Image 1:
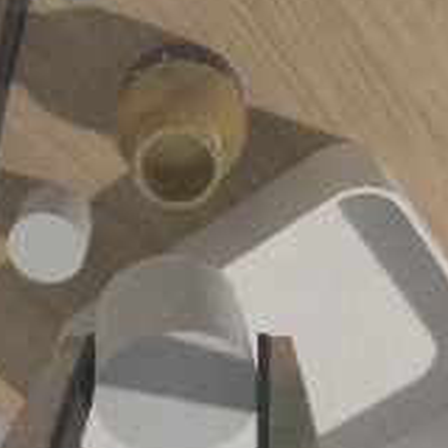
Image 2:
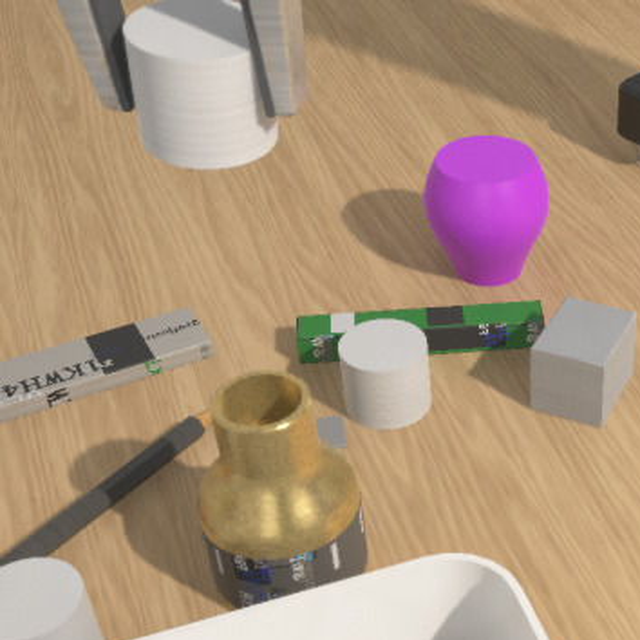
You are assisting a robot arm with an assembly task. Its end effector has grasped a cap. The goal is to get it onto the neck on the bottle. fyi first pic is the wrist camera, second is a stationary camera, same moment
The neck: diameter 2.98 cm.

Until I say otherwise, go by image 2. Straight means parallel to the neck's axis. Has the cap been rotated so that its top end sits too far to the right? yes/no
yes
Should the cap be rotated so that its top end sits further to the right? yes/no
no
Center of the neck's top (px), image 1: [177, 168]
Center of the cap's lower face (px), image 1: [169, 316]
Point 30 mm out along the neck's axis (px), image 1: [174, 209]
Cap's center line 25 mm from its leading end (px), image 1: [176, 387]
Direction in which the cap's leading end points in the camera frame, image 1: [-0.15, -0.47, 0.87]
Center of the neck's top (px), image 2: [260, 399]
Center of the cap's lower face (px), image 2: [210, 135]
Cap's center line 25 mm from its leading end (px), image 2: [199, 41]
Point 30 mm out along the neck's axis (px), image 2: [244, 317]
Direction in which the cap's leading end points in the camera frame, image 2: [-0.11, 0.73, 0.68]
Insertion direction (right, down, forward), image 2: [-0.03, 0.75, 0.66]
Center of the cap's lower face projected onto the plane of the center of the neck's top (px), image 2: [260, 399]
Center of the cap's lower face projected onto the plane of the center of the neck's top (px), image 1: [177, 168]
